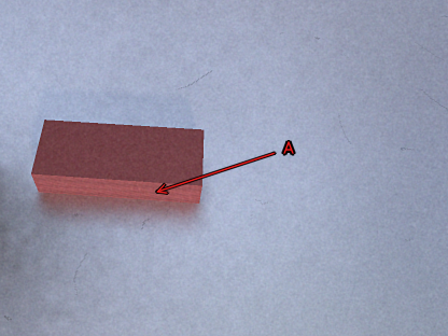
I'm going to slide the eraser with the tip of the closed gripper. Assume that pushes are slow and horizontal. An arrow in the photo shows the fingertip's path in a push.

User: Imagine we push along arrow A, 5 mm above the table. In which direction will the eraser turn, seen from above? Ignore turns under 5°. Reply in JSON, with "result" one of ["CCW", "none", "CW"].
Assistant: {"result": "CW"}
